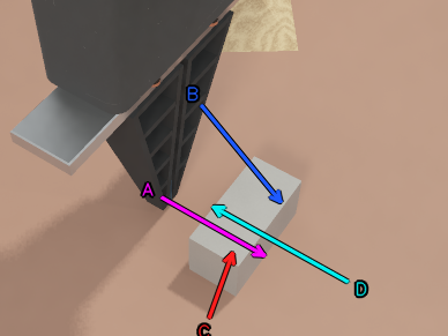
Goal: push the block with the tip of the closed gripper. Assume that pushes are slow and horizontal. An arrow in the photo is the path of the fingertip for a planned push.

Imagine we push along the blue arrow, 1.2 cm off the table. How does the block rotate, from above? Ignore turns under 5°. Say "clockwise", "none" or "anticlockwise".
clockwise
